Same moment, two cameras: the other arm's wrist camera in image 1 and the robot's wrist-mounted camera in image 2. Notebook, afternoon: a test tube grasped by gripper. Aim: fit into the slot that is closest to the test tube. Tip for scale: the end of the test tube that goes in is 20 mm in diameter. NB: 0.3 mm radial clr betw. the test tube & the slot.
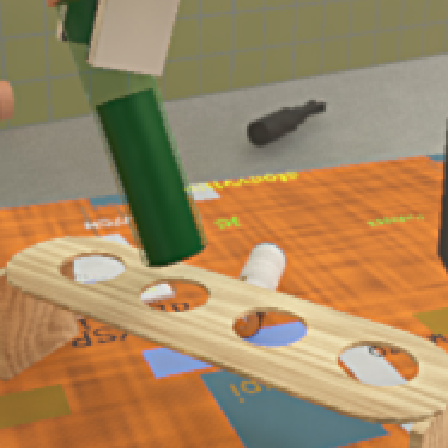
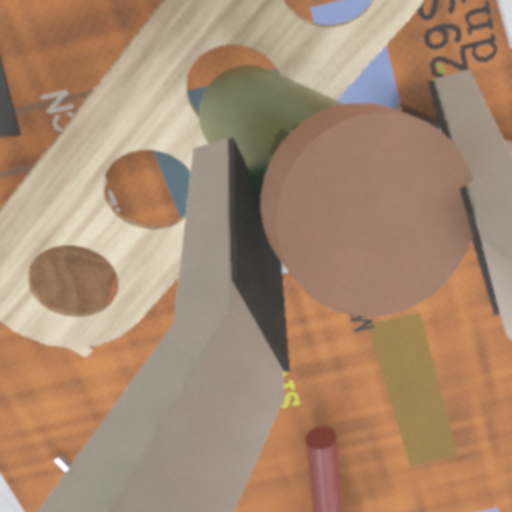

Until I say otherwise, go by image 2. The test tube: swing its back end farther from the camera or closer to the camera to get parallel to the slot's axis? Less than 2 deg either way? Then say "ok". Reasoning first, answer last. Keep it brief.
Tip at (248, 113)
50 mm back along its center line: (304, 158)
If it were straight, that would be at (232, 251)
The difference has a component of 90.3 px closer to the camera
At about 5.62 px/mm, that's 90.3 / 5.62 = 16.1 mm
Its back end leans asin(16.1 / 50) = 19° that way, so its tip points farther from the camera
=> Farther

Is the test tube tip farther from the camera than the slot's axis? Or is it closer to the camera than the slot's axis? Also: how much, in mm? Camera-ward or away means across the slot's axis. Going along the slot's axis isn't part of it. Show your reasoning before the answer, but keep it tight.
Image 2: tip at (248, 113), slot at (235, 89)
Image 1: tip at (176, 256), slot at (175, 294)
Let g be the gap along the axis, d the offset away from image 2's camera, and s the offset to the right in image 2
s ≈ 3.3 mm
In image 2 it looks 4.4 mm out along the axis: 0.41 g + 0.91 d - 0.02 s = 4.4
In image 1 it looks 10.9 mm out along the axis: 0.88 g - 0.05 d + 0.48 s = 10.9
Solving: g = 10.6 mm, d = 0.1 mm
=> 0.1 mm farther

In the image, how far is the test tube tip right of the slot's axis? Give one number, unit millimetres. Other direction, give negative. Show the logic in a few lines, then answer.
Tip at (248, 113), slot at (235, 89)
Gap along the axis ≈ 10.7 mm
Pushed straight in, it lands at (250, 92)
Its miss has a component of 15.8 px right
Scale that way ≈ 4.79 px/mm
Offset = 15.8 / 4.79 = 3.3 mm
=> 3.3

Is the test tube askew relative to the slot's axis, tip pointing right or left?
Left
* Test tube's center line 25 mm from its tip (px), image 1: (149, 174)
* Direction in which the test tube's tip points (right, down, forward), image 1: [0.30, 0.95, 0.13]
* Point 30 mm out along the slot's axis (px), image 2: (225, 156)
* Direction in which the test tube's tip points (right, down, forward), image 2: [-0.33, -0.19, 0.93]
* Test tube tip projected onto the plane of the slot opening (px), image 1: (176, 288)

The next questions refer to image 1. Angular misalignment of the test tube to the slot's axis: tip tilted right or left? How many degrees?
18 deg right

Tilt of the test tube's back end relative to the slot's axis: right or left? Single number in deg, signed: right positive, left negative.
-18
